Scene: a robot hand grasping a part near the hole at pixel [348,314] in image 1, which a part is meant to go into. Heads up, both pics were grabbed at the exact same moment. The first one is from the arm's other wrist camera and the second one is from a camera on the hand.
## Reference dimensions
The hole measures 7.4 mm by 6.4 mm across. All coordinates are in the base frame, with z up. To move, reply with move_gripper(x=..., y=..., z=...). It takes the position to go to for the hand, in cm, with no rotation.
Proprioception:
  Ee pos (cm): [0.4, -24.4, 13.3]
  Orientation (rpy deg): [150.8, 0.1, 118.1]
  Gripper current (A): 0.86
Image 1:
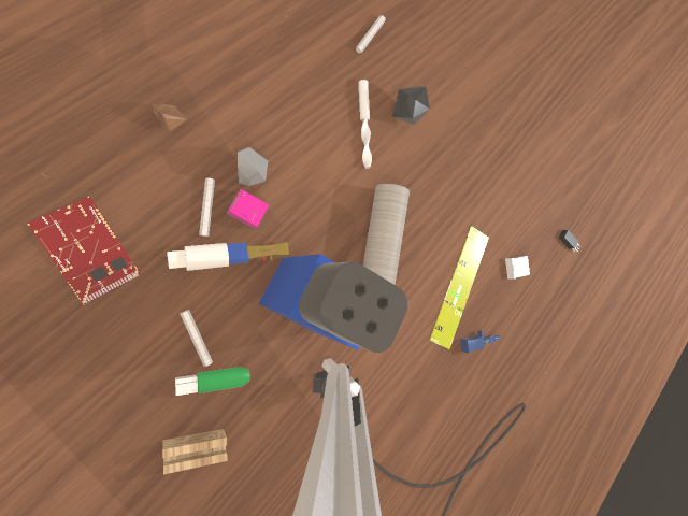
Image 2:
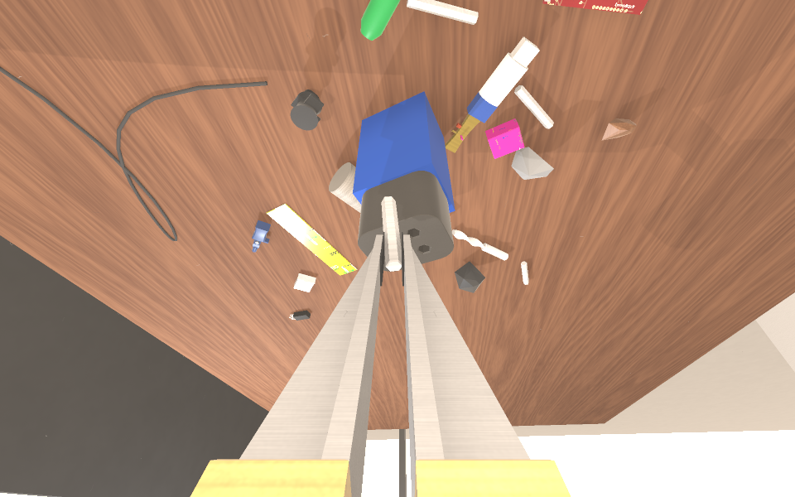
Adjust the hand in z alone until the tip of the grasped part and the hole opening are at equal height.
move_gripper(x=0.4, y=-24.4, z=13.1)
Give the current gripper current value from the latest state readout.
0.86 A
